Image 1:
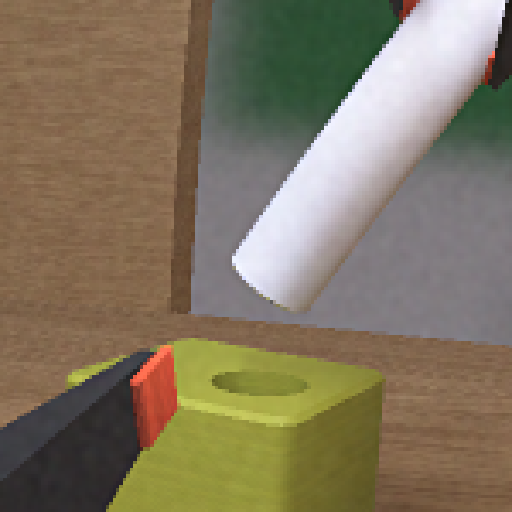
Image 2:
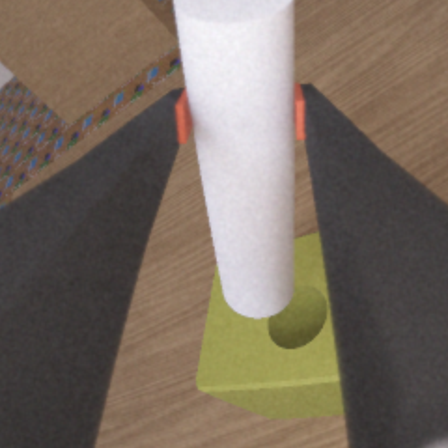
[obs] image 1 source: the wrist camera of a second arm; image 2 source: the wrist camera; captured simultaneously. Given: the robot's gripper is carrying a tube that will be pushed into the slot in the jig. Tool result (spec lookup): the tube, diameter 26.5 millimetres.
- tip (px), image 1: (269, 285)
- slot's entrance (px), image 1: (259, 382)
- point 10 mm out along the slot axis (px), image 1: (261, 349)
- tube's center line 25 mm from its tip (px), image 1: (319, 215)
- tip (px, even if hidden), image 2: (258, 288)
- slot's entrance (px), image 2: (296, 316)
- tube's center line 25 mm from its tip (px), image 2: (255, 250)
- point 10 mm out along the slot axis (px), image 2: (283, 307)
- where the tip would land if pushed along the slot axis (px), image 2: (299, 316)
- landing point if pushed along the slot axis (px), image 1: (263, 383)
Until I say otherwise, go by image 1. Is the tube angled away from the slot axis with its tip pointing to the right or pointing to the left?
left
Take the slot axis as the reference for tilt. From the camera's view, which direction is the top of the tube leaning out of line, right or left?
Right
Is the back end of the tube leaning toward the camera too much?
Yes
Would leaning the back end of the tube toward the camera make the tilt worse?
Yes
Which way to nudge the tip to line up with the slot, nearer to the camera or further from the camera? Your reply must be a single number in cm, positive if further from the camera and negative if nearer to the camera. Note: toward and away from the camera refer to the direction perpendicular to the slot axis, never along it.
0.1
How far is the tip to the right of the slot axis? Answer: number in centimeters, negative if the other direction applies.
0.1
